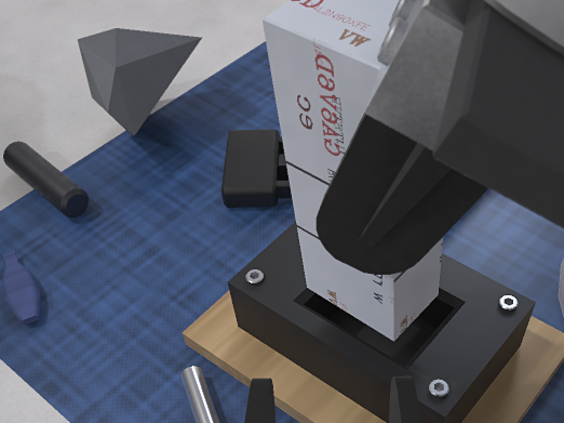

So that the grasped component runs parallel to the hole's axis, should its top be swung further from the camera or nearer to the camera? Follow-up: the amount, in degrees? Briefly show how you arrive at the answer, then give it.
If it were straight, the grasped component would be seen about 41° from end-on
It's seen about 40° from end-on
Its top leans 41 - 40 = 1° nearer to the camera, so its bottom points further from the camera
So: 1° further

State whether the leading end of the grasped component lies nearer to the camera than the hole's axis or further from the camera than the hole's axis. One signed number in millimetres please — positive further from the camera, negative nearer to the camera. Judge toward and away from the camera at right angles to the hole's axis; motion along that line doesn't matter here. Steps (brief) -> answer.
Bottom at (371, 292), hole at (379, 301)
Gap along the axis ≈ 11.2 mm
Pushed straight in, it lands at (371, 319)
Its miss has a component of 18.4 px nearer to the camera
Scale that way ≈ 2.91 px/mm
Offset = 18.4 / 2.91 = 6.3 mm
So: -6.3

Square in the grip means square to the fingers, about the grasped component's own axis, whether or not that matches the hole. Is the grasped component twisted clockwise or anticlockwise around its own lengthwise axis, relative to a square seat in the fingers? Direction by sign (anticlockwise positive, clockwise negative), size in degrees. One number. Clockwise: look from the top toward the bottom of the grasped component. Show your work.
Across its bottom, its midline runs from (330, 267) to (416, 318)
Square in the fingers, that would run from (318, 284) to (426, 299)
So it's rolled about 27° clockwise
So: -27
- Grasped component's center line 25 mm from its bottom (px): (368, 218)
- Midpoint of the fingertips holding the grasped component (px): (366, 209)
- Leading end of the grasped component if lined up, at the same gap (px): (380, 273)
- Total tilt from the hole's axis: 3°
